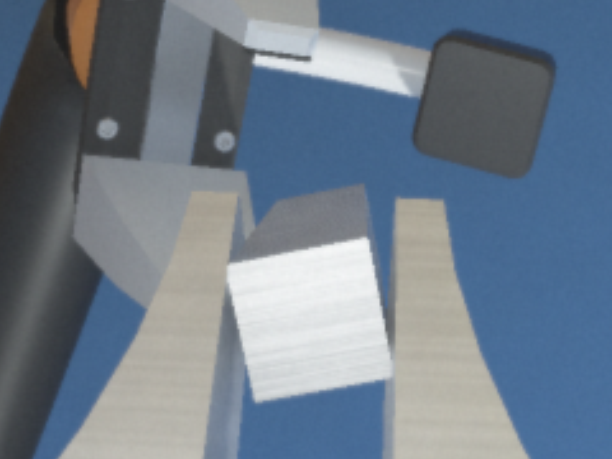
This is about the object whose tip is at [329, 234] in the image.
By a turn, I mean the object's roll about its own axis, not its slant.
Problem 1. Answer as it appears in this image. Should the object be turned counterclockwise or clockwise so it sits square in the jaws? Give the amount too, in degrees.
13° clockwise
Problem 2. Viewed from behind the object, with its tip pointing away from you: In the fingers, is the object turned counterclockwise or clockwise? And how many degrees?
13° counterclockwise
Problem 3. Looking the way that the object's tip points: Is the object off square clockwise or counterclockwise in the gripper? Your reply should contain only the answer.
counterclockwise
